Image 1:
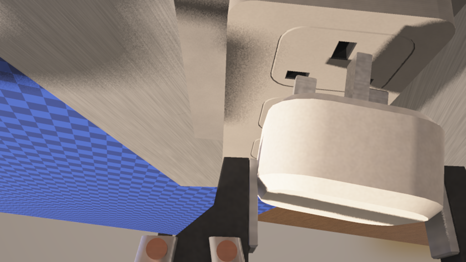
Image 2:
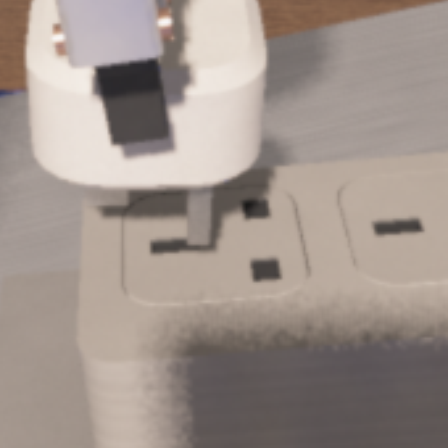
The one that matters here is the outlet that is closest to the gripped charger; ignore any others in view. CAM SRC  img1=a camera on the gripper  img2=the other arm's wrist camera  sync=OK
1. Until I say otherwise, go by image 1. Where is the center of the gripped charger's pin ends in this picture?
(350, 71)

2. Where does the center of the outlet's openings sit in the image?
(336, 64)

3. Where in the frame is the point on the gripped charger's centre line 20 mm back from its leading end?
(343, 137)

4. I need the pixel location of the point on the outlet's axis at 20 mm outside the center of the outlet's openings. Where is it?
(336, 119)

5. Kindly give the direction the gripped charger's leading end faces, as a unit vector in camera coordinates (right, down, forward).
[0.18, -0.94, 0.29]

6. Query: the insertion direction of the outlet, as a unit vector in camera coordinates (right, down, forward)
[0.09, -0.92, 0.38]

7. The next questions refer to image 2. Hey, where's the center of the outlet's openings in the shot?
(212, 241)

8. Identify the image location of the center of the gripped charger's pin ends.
(145, 201)

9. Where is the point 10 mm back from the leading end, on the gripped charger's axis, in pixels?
(145, 157)

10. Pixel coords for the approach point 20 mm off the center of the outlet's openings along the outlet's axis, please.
(205, 151)

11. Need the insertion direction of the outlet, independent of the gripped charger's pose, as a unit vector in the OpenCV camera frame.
[0.08, 0.80, 0.59]

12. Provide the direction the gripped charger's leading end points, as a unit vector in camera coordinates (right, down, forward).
[-0.02, 0.75, 0.66]

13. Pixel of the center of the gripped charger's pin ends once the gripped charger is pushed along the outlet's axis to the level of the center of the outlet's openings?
(150, 245)

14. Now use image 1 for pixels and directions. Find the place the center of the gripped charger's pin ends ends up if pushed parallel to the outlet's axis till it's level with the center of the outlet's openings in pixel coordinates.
(349, 42)

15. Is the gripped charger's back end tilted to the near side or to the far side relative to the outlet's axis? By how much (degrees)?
far side, 3.4 degrees

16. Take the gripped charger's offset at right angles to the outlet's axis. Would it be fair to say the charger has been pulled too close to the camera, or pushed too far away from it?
pulled

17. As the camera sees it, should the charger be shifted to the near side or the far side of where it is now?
the far side

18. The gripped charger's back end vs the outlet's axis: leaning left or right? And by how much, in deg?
left, 6.5 degrees

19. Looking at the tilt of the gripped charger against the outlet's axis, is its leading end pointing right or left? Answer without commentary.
right
